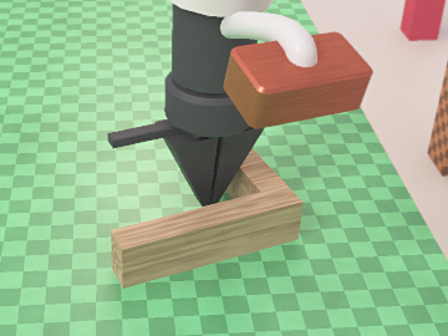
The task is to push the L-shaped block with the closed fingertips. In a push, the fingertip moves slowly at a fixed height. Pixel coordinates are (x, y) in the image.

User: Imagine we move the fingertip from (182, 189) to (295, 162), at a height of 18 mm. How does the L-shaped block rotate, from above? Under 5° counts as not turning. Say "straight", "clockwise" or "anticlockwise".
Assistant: clockwise
